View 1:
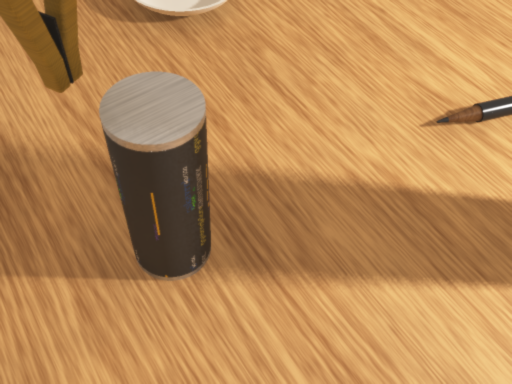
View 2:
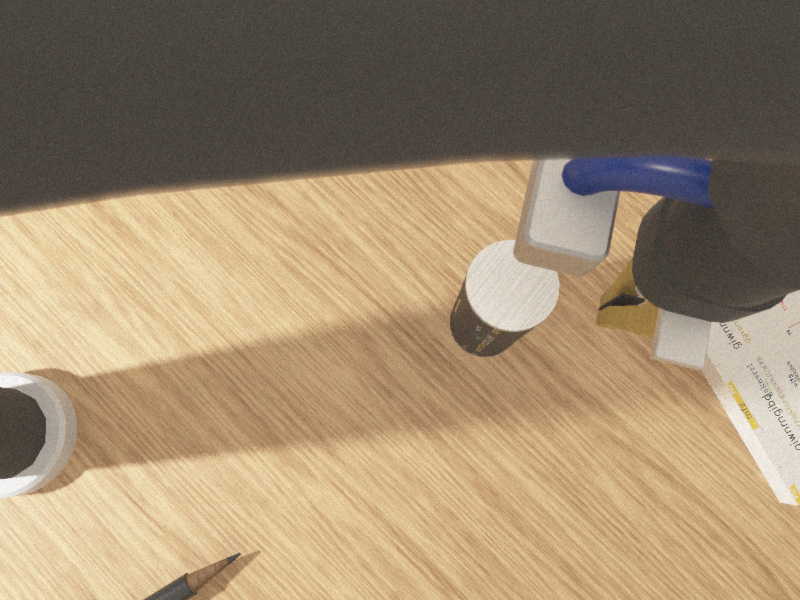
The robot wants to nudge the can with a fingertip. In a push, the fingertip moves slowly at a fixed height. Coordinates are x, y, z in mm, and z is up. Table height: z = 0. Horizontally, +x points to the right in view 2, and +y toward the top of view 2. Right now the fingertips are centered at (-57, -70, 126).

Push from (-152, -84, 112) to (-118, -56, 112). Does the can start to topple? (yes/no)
yes
